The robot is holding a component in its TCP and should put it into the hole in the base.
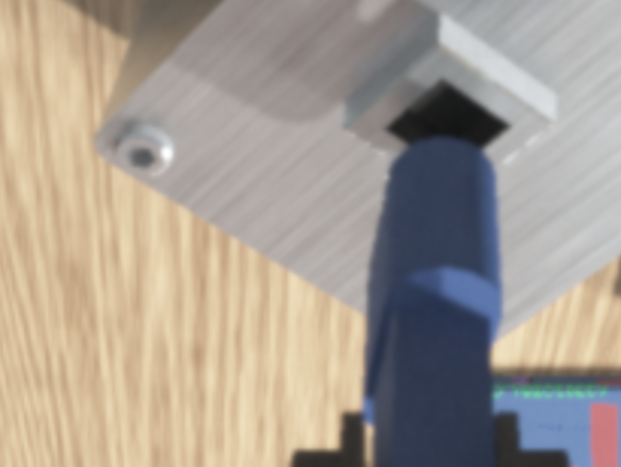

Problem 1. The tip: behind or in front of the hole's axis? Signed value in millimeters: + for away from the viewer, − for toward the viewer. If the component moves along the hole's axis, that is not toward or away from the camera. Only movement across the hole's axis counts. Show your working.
Tip at (430, 188), hole at (447, 127)
Gap along the axis ≈ 6.7 mm
Pushed straight in, it lands at (433, 146)
Its miss has a component of 19.6 px away from the viewer
Scale that way ≈ 6.61 px/mm
Offset = 19.6 / 6.61 = 3.0 mm
=> 3.0

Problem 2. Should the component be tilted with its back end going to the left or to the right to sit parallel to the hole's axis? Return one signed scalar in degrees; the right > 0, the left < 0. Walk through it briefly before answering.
Tip at (430, 188)
30 mm back along its center line: (430, 416)
If it were straight, that would be at (410, 418)
The difference has a component of 19.9 px to the right
At about 10.86 px/mm, that's 19.9 / 10.86 = 1.8 mm
Its back end leans asin(1.8 / 30) = 3° that way, so its tip points to the left
=> -3

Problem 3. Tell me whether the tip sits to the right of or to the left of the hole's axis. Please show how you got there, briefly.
Tip at (430, 188), hole at (447, 127)
Gap along the axis ≈ 6.7 mm
Pushed straight in, it lands at (433, 146)
Its miss has a component of 12.3 px to the left
Scale that way ≈ 8.89 px/mm
Offset = 12.3 / 8.89 = 1.4 mm
=> left

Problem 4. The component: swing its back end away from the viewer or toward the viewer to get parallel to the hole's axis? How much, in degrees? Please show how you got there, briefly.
If it were straight, the component would be seen about 45° from end-on
It's seen about 44° from end-on
Its back end leans 45 - 44 = 1° toward the viewer, so its tip points away from the viewer
=> away, 1°

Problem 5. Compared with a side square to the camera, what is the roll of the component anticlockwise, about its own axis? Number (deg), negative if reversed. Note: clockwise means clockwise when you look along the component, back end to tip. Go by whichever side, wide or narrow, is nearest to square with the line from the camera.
-10

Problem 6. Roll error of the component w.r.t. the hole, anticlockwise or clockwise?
anticlockwise

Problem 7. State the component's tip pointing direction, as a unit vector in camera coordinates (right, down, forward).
[0.00, -0.58, 0.81]

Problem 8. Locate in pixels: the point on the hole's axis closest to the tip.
(444, 169)
